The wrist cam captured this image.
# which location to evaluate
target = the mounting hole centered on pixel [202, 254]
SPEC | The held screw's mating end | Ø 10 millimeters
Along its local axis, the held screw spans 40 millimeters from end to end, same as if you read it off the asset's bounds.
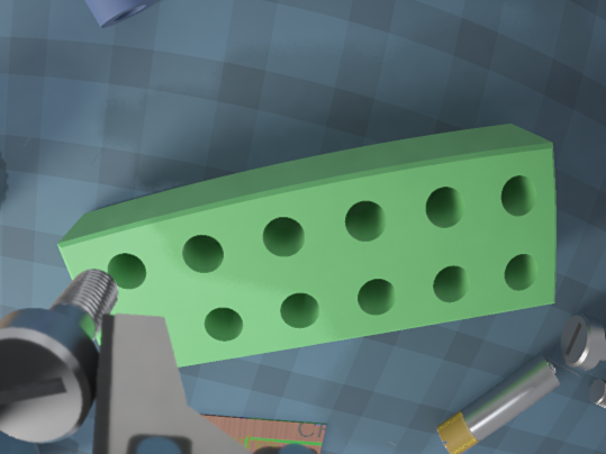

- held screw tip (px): (95, 290)
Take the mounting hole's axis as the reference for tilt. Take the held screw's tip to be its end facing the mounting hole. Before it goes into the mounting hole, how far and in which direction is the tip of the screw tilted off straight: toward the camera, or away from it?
6° away from the camera
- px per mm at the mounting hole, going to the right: 3.7
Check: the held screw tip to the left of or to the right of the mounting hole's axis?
left
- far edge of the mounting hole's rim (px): (195, 271)
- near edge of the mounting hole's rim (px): (211, 236)
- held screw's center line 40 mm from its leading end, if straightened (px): (23, 413)
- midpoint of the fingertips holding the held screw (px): (38, 357)
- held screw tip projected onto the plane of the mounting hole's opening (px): (135, 224)
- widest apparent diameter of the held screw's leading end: 47 px
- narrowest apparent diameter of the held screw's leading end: 42 px
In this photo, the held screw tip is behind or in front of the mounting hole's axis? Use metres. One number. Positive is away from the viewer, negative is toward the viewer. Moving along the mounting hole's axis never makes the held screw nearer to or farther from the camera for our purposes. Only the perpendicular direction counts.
0.000
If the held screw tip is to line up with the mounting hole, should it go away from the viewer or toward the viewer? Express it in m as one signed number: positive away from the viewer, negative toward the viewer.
0.000
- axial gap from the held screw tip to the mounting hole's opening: 0.040 m
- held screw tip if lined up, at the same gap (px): (184, 329)
